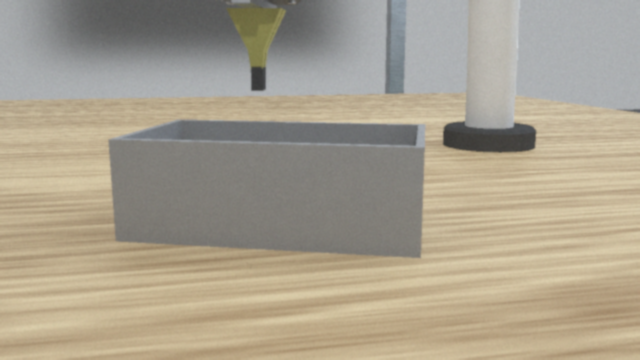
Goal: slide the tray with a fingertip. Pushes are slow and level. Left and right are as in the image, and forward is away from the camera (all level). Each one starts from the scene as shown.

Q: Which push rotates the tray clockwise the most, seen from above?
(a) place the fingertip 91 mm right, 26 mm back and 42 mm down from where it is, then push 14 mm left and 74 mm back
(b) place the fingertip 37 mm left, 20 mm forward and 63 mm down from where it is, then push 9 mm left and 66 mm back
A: (a)

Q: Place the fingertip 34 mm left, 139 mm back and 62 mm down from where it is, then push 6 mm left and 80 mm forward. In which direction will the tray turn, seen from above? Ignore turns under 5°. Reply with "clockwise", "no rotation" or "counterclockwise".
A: clockwise

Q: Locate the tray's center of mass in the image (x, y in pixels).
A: (281, 190)

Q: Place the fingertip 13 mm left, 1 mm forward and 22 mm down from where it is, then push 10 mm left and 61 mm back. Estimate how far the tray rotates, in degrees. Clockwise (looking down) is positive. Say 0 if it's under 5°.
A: -21

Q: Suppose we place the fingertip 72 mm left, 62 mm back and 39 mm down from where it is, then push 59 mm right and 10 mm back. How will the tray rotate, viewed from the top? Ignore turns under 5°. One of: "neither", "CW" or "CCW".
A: neither

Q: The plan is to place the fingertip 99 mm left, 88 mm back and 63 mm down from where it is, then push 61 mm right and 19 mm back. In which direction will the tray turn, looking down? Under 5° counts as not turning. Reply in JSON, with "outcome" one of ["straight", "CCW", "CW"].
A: {"outcome": "CCW"}
